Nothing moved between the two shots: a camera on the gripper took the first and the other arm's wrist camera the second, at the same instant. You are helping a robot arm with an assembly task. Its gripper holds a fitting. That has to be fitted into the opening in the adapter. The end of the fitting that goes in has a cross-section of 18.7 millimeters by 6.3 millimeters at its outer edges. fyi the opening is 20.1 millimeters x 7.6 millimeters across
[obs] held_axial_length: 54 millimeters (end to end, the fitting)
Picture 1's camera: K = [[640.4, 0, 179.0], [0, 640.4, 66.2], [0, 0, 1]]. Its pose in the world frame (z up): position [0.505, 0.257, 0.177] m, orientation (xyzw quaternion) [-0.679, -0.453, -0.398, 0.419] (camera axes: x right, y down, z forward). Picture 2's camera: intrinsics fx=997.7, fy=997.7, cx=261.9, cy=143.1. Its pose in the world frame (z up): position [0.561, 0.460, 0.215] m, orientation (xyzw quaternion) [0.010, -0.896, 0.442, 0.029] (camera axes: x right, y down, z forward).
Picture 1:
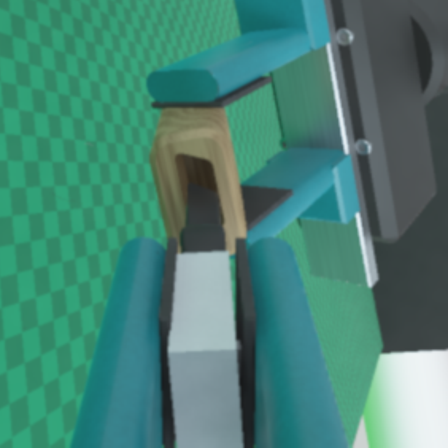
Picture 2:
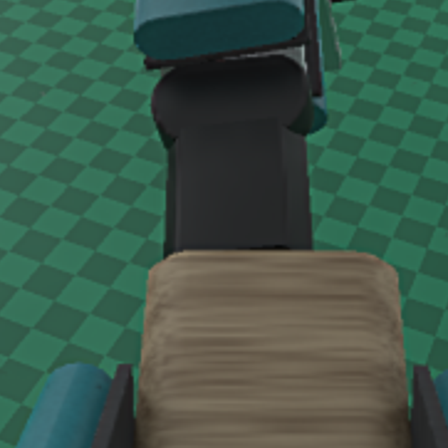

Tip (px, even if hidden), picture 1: (205, 222)
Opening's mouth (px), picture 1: (201, 196)
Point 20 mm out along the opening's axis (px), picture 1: (200, 238)
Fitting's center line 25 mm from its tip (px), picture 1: (206, 290)
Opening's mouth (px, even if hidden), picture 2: (276, 279)
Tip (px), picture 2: (234, 263)
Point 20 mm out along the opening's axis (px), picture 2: (276, 145)
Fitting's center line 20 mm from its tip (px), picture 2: (233, 132)
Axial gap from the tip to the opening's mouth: 2.3 mm
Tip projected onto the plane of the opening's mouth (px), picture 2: (234, 279)
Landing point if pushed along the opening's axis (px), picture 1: (205, 218)

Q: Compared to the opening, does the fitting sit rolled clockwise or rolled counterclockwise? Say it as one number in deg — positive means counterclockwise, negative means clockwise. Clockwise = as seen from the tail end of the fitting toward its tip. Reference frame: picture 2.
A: -7.5

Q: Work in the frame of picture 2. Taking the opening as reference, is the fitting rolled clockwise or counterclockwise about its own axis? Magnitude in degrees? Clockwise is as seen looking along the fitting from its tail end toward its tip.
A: 7.5° clockwise

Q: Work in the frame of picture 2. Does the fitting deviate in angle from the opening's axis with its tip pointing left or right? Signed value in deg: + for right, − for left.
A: 2.0

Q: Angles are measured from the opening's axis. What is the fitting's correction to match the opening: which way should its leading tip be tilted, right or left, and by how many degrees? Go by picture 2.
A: Left, 2.0 degrees

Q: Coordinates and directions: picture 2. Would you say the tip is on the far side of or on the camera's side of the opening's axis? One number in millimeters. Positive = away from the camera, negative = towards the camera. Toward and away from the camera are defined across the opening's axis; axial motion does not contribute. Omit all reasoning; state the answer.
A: 0.2

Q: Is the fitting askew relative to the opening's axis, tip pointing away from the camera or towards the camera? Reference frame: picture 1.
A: Towards
